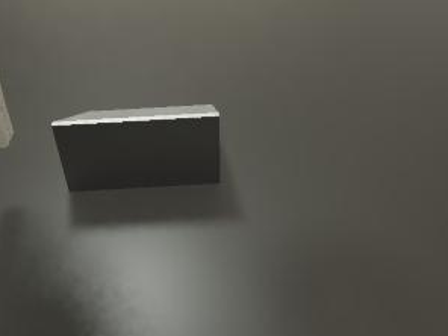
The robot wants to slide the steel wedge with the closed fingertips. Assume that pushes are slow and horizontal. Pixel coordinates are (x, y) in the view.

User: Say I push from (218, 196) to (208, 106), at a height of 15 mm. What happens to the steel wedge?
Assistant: It slides, and turns counterclockwise by about 40° (seen from above).
